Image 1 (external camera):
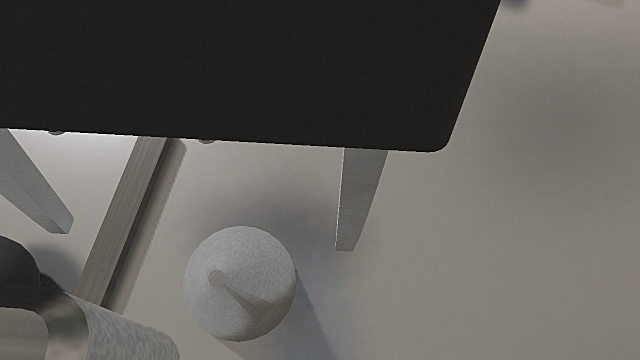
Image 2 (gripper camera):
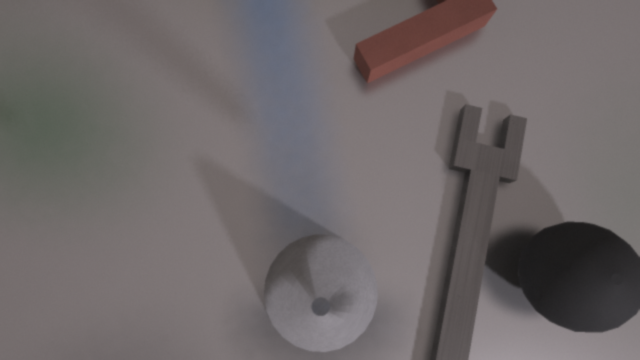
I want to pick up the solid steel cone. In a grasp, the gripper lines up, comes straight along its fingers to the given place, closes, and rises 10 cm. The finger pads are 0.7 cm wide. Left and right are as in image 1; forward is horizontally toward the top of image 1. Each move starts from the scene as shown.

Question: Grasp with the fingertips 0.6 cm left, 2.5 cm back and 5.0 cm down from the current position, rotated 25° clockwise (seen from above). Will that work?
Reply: No

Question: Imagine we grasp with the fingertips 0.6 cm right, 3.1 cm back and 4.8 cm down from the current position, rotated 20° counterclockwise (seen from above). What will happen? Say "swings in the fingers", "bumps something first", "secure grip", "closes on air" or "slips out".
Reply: closes on air

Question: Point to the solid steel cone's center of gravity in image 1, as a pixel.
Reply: [234, 281]
